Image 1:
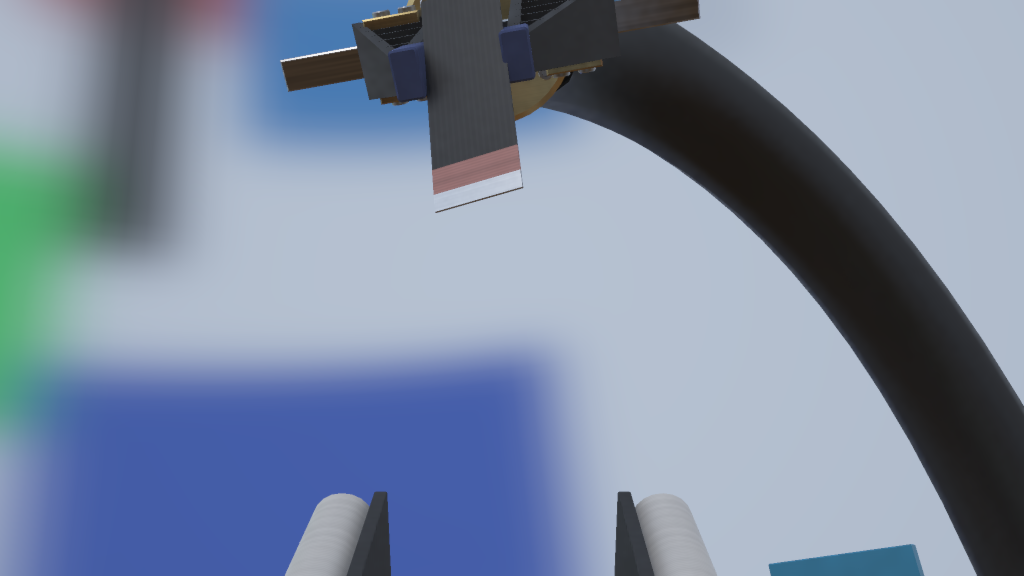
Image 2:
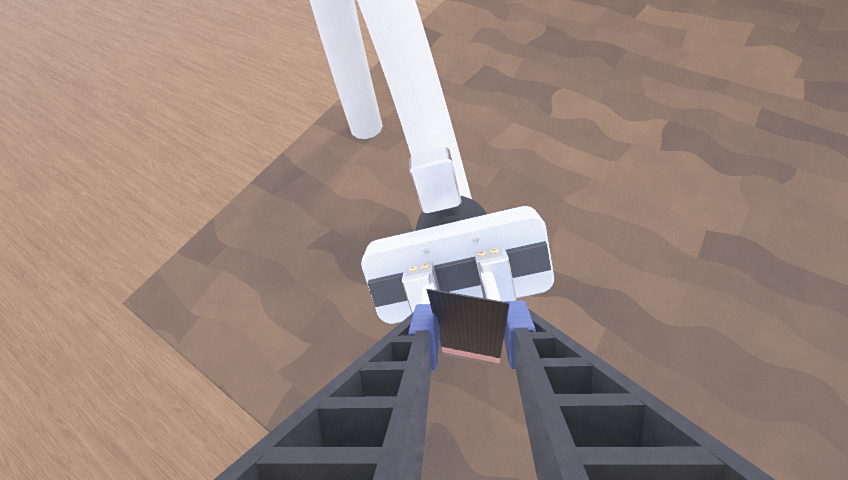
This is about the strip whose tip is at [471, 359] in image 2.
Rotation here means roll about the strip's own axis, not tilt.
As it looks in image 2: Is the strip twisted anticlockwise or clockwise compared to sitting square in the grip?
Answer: Clockwise
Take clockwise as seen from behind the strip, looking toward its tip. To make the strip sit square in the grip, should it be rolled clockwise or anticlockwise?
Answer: Anticlockwise
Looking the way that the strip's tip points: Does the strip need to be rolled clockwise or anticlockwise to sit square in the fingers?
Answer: Anticlockwise
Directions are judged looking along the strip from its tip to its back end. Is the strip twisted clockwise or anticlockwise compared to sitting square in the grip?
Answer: Anticlockwise
